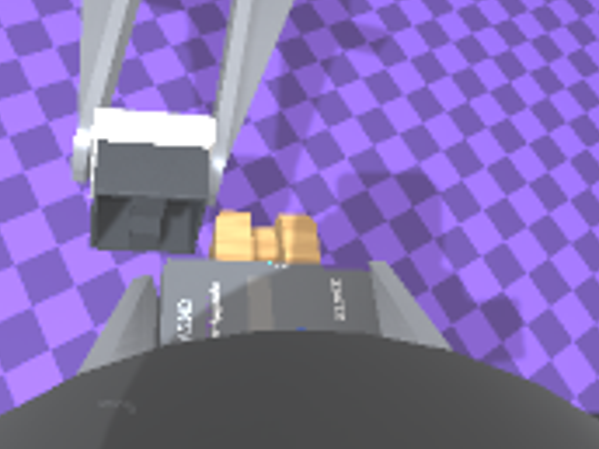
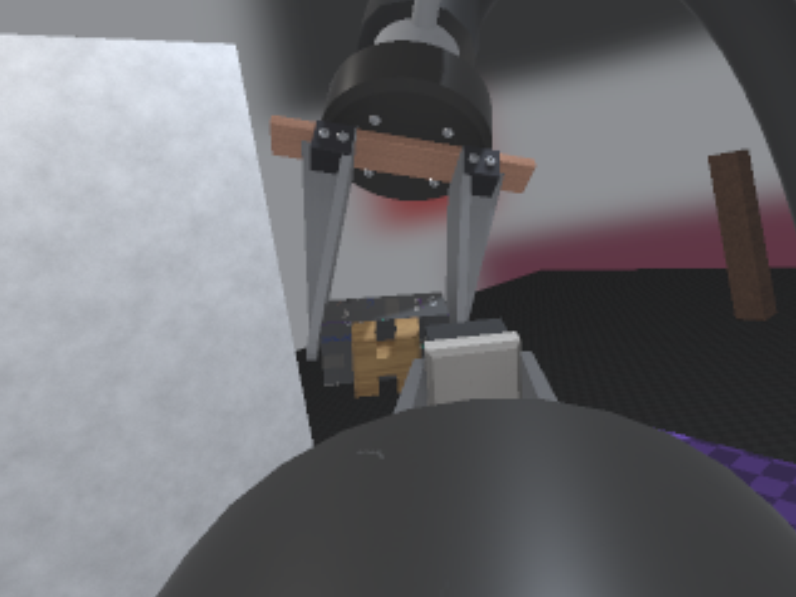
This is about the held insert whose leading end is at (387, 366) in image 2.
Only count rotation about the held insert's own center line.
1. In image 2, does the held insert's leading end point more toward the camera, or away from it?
Toward
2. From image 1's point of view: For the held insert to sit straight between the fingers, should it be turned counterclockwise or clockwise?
Counterclockwise
